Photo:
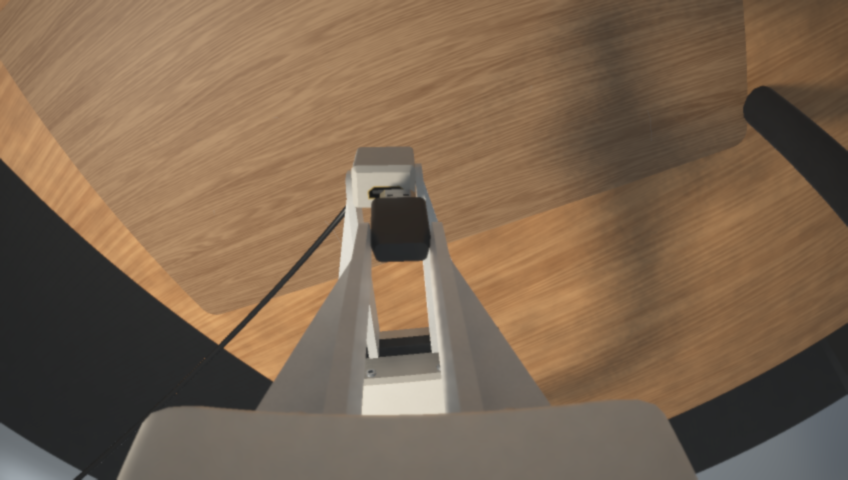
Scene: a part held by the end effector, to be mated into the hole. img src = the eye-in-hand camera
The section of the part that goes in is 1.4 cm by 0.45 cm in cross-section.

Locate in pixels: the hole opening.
(386, 192)
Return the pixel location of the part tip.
(397, 194)
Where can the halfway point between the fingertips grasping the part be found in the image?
(400, 240)
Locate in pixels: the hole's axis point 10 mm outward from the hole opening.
(386, 202)
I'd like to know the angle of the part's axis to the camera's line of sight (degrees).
32
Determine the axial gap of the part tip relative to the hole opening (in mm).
1.9
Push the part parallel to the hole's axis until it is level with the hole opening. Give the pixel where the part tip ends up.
(397, 192)
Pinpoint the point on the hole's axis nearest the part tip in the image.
(386, 194)
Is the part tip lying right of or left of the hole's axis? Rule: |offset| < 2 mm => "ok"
right
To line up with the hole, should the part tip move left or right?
left
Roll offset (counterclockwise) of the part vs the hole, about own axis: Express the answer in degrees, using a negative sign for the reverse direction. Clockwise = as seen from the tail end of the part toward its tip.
0
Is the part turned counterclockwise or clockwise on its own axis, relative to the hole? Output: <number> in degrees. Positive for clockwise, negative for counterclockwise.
0
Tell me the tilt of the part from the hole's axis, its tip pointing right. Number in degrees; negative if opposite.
-2
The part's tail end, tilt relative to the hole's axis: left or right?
right
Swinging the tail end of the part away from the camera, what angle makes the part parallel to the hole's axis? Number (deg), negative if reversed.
-9
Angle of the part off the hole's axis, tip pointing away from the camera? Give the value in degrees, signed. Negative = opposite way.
-9
